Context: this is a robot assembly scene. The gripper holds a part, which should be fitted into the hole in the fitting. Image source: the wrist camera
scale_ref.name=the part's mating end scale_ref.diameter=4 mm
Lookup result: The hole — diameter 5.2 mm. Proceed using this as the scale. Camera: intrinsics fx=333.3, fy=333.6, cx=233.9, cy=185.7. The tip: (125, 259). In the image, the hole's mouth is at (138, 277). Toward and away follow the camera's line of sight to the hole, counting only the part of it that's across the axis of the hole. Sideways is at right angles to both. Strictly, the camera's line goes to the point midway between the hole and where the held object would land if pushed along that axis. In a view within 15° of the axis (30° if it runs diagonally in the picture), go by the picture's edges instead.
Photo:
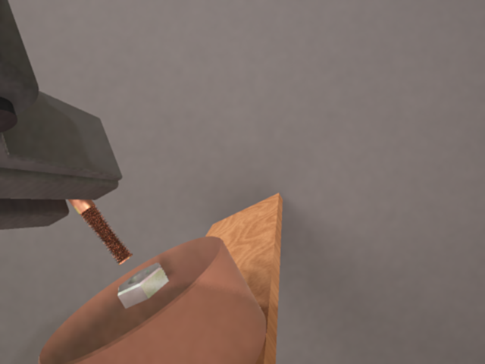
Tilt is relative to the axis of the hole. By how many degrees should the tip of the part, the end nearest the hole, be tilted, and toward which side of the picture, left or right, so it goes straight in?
6° to the left
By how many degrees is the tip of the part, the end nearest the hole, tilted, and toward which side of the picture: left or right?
6° to the right
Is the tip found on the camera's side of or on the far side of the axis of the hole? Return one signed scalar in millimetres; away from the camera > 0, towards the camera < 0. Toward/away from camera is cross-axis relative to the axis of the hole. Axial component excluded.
3.3
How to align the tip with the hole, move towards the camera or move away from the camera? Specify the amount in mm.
3.3 mm towards
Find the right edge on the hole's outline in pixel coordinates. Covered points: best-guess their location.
(149, 270)
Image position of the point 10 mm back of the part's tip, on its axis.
(98, 224)
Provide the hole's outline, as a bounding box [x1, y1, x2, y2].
[127, 269, 149, 284]
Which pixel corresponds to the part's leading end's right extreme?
(133, 254)
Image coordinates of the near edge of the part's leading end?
(126, 260)
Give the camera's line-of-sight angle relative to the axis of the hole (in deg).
77
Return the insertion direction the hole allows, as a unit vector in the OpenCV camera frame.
[0.47, 0.87, 0.13]
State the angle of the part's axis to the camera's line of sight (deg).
85
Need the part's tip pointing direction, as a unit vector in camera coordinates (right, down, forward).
[0.58, 0.81, 0.09]
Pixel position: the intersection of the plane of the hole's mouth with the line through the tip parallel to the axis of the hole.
(135, 275)
